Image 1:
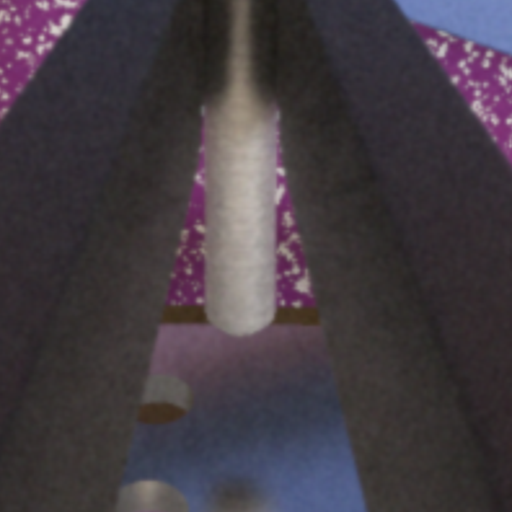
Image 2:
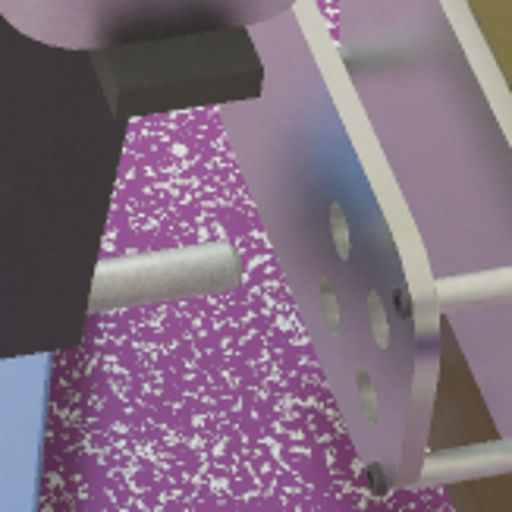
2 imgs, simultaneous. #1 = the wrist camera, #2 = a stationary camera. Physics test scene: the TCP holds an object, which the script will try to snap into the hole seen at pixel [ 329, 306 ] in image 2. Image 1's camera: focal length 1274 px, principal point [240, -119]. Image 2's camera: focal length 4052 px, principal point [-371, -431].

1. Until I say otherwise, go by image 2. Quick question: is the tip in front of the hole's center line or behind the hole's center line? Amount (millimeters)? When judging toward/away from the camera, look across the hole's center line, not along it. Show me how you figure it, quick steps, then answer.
Image 2: tip at [236, 263], hole at [329, 306]
Image 1: tip at [240, 321], hole at [157, 399]
Let g be the gap along the axis, d the offset away from image 2's camera, and s the offset downward in image 2
s ≈ -8.6 mm
In image 2 it looks 12.6 mm out along the axis: 0.96 g + 0.27 d = 12.6
In image 1 it looks 9.4 mm across the axis (right is positive): 0.67 d - 0.74 s = 9.4
Solving: g = 11.9 mm, d = 4.5 mm
Final answer: Behind, 4.5 mm
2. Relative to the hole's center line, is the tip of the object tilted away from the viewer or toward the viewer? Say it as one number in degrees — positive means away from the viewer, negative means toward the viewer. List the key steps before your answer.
If it were straight, the object would be seen about 76° from end-on
It's seen about 75° from end-on
Its rear end leans 76 - 75 = 1° toward the viewer, so its tip points away from the viewer
Final answer: 1
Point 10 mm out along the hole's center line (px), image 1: [156, 324]
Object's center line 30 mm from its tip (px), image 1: [240, 77]
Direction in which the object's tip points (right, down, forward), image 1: [0.00, 0.96, 0.29]
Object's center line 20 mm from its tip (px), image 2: [111, 284]
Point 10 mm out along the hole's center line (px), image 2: [266, 317]
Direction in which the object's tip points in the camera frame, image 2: [0.98, -0.13, 0.15]
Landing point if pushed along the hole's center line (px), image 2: [310, 251]
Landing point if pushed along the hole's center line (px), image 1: [239, 410]
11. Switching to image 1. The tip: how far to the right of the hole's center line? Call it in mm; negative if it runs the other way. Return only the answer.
9.5
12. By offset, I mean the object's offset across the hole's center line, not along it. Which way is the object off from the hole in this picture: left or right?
right
